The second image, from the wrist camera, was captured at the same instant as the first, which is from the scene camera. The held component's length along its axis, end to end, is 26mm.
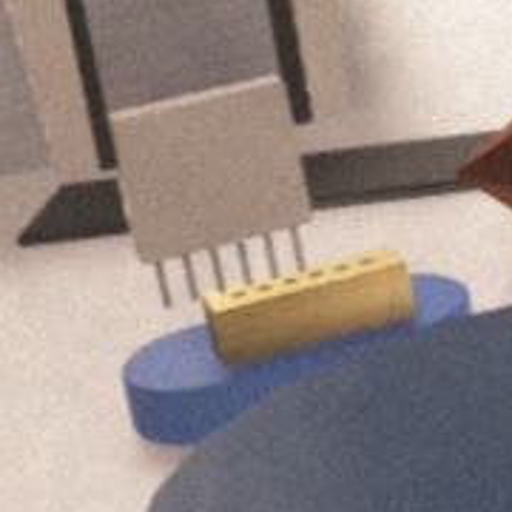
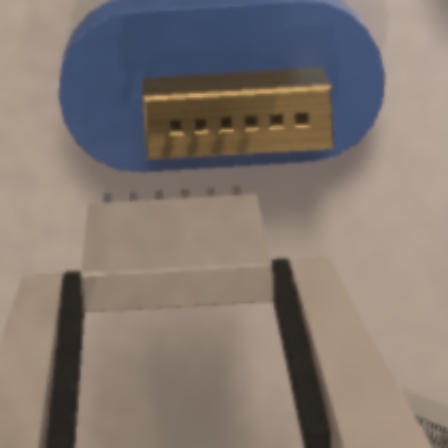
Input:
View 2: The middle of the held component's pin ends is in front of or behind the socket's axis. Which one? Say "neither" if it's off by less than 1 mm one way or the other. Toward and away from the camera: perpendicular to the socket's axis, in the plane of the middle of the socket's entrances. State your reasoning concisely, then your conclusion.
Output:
View 2: leading end at (171, 193), socket at (239, 123)
View 1: leading end at (236, 289), socket at (303, 277)
Let g be the gap along the axis, d the offset away from view 2's camera, and s the offset to the right in view 2
s ≈ -10.5 mm
In view 2 it looks 6.8 mm out along the axis: 0.38 g + 0.92 d + 0.07 s = 6.8
In view 1 it looks 0.3 mm out along the axis: 0.94 g - 0.32 d + 0.08 s = 0.3
Solving: g = 3.5 mm, d = 6.7 mm
Answer: behind

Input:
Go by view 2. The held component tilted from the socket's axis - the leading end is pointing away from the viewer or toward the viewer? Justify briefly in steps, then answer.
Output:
Leading end at (171, 193)
20 mm back along its center line: (176, 265)
If it were straight, that would be at (177, 270)
The difference has a component of 5.6 px toward the viewer
At about 8.41 px/mm, that's 5.6 / 8.41 = 0.7 mm
Its back end leans asin(0.7 / 20) = 2° that way, so its leading end points away from the viewer
Answer: away
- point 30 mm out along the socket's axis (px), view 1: (260, 61)
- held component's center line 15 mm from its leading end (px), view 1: (211, 178)
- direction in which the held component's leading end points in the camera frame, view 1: [0.15, 0.95, 0.27]
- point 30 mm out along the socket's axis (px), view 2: (262, 229)
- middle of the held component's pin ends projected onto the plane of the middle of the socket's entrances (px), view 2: (171, 182)
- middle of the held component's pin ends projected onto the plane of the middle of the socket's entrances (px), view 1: (241, 314)

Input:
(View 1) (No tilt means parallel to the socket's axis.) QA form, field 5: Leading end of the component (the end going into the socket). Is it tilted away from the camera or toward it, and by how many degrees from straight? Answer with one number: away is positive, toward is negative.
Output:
-2°

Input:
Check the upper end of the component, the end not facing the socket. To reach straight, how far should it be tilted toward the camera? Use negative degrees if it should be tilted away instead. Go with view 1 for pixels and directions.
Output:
2°
